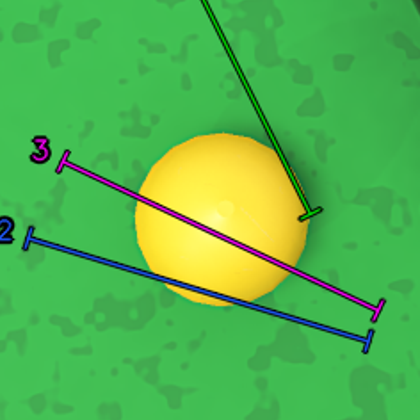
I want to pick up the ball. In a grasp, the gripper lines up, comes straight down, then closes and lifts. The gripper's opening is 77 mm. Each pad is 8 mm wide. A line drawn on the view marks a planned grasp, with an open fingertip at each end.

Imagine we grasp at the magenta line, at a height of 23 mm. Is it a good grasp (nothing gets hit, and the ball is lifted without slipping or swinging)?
Yes
